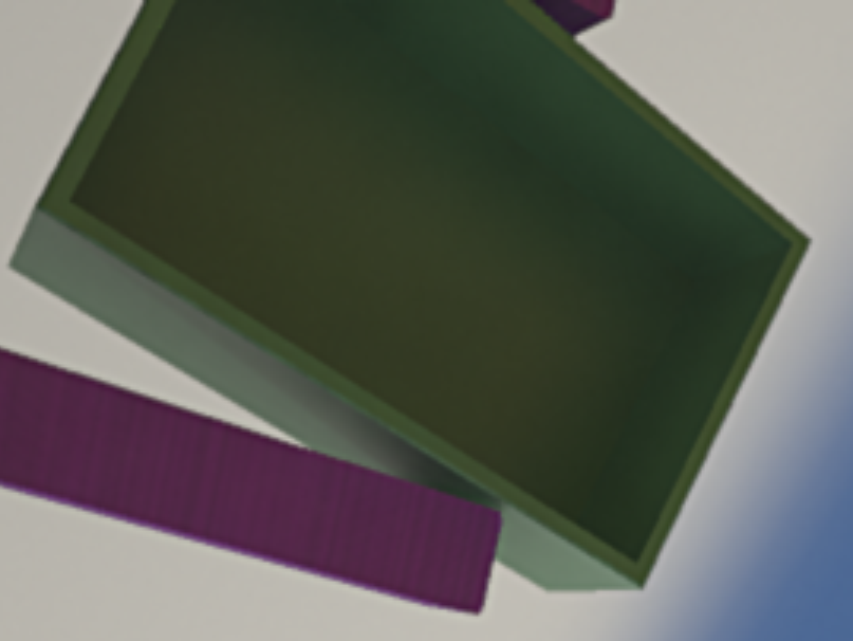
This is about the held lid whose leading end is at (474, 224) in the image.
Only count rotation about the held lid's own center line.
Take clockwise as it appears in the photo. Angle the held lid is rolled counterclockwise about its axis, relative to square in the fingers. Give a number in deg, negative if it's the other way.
-14.6

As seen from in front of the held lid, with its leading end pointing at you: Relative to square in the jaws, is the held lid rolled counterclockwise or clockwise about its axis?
Clockwise

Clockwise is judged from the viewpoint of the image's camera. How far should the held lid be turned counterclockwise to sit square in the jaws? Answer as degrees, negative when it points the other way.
14.6

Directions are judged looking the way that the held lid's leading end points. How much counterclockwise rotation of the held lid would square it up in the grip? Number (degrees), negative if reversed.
-14.6

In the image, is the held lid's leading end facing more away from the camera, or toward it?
Toward
